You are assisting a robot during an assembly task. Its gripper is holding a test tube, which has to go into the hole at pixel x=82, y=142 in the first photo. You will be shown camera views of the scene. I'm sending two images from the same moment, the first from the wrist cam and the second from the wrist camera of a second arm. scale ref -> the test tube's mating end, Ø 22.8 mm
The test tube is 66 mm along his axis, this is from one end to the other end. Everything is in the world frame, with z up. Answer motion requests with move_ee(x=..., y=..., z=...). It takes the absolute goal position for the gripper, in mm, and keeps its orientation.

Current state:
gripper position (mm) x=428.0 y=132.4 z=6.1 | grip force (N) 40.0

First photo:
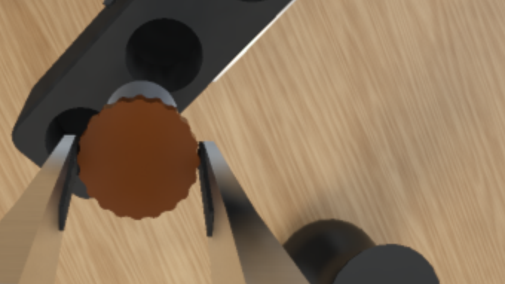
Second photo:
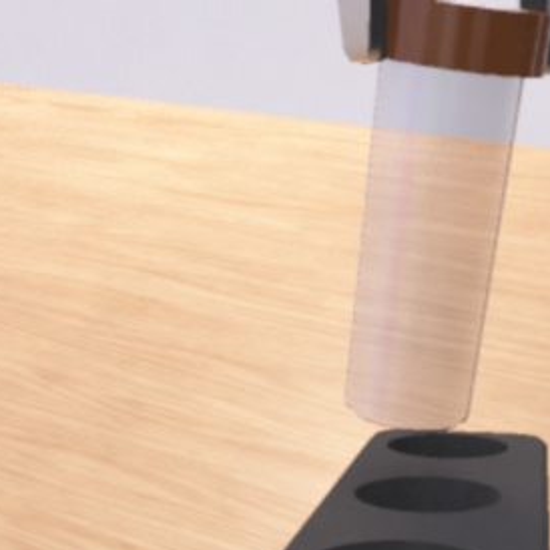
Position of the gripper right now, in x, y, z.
x=428.0 y=132.4 z=6.1
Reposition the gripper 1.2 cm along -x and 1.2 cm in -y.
move_ee(x=416.0, y=120.4, z=6.1)
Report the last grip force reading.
40.0 N
